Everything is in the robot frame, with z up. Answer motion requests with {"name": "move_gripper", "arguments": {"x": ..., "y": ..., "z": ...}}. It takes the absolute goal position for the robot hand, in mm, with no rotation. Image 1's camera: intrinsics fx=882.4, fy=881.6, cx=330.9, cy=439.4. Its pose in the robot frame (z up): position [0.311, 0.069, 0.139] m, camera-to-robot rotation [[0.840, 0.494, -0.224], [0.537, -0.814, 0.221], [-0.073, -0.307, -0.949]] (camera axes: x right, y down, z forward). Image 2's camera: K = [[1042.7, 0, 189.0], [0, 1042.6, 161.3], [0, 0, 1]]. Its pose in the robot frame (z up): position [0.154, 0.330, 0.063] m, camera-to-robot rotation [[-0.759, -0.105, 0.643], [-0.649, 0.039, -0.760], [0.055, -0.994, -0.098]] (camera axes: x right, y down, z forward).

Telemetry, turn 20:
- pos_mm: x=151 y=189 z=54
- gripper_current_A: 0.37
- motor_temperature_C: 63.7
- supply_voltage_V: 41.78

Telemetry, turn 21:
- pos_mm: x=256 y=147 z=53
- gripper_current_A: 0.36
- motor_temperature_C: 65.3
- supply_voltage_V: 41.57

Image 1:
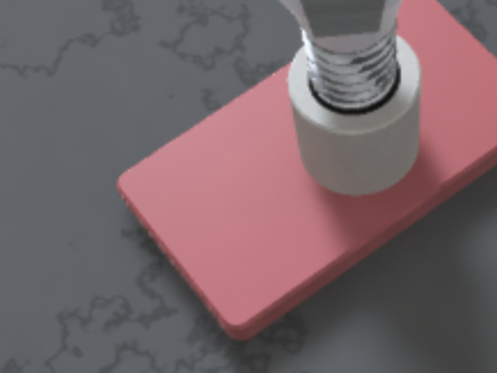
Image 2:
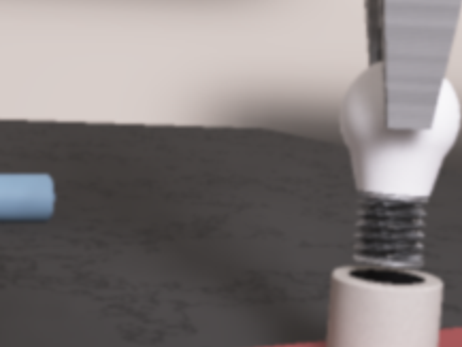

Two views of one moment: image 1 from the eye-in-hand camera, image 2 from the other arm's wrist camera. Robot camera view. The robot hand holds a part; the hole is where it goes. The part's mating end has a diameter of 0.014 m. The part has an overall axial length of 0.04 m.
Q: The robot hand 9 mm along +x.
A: {"name": "move_gripper", "arguments": {"x": 265, "y": 147, "z": 53}}
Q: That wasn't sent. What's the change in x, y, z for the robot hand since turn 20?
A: x=105 y=-42 z=-1
